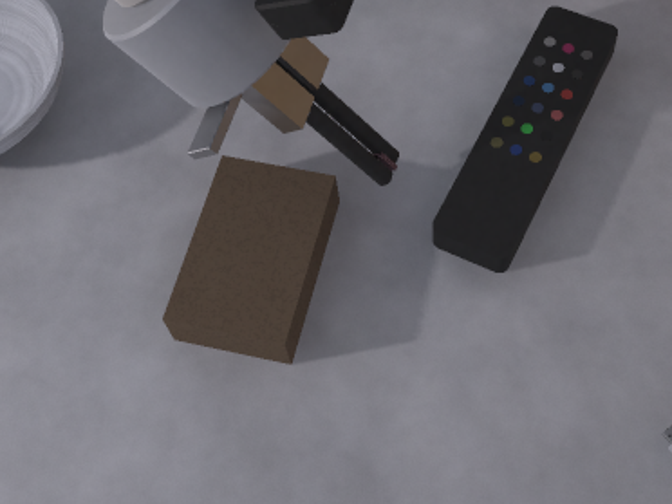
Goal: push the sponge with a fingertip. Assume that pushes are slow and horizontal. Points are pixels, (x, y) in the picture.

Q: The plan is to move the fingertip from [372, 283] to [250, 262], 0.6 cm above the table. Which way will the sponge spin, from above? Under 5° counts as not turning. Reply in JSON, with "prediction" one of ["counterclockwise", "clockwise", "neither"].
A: {"prediction": "neither"}
